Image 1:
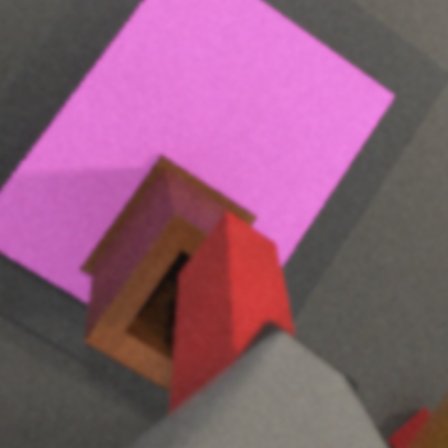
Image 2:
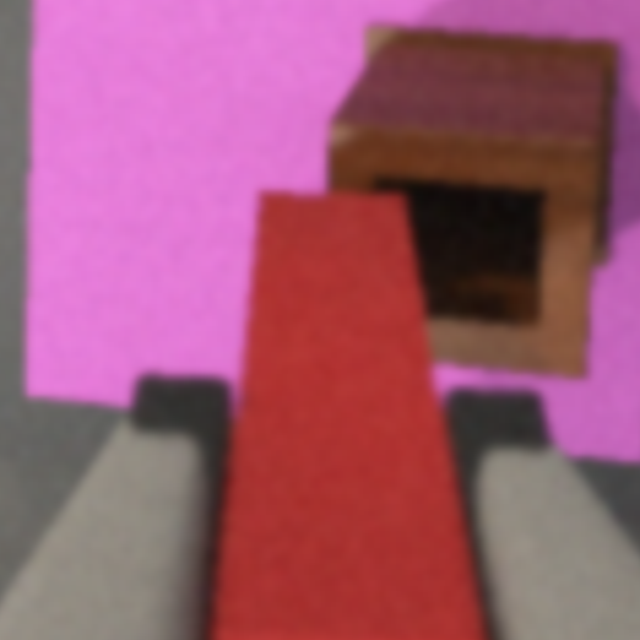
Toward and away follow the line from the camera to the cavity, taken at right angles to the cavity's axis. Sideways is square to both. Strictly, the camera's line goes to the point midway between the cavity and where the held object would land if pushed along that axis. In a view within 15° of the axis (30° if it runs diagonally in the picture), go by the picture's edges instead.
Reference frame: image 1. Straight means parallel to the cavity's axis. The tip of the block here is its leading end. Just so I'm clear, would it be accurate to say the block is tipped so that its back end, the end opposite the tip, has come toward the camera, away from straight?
No
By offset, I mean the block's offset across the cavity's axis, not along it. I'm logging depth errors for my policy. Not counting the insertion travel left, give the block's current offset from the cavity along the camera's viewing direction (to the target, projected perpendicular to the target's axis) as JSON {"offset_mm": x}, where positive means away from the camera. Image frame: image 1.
{"offset_mm": -7}
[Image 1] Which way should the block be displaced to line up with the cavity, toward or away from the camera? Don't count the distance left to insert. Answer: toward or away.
away
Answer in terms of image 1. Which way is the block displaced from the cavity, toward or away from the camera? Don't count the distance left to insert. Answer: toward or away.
toward
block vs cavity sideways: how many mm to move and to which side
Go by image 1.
10 mm, left
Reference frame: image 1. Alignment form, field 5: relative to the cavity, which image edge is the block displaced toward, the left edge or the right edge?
Right edge
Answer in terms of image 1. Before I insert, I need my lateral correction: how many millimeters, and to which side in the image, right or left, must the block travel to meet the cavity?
10 mm, left
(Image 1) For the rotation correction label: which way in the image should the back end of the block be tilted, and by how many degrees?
Right, 7°
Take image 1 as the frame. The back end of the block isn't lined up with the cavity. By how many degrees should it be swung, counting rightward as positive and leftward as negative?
+7°
